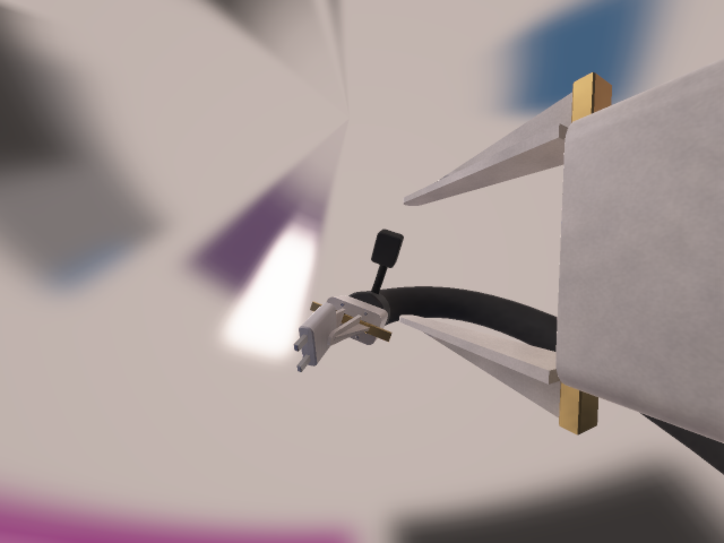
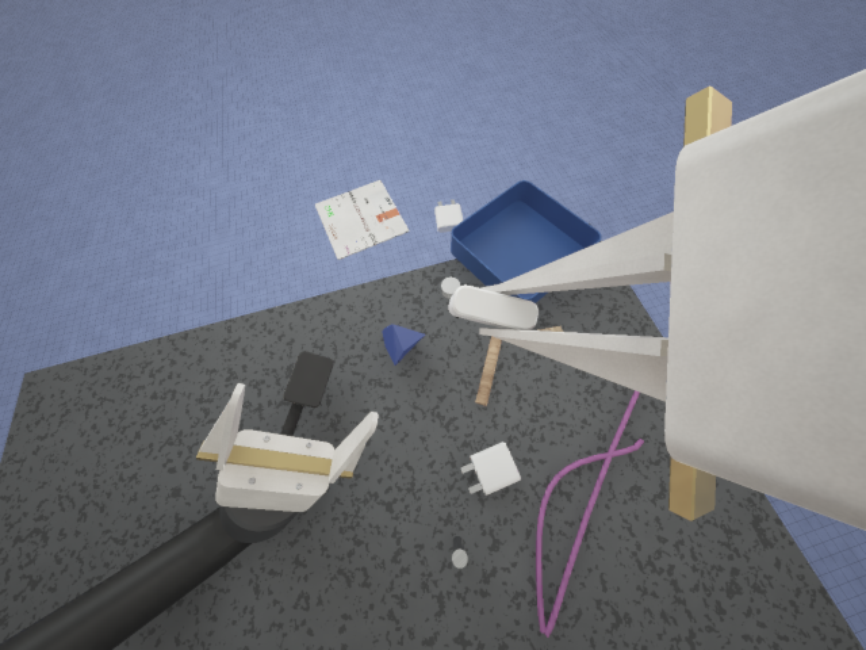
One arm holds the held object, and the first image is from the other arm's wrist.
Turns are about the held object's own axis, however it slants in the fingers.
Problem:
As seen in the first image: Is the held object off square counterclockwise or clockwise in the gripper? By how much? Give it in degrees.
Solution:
Counterclockwise, 12 degrees

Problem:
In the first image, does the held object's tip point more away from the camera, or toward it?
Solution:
Toward

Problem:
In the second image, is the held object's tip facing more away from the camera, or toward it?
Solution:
Away
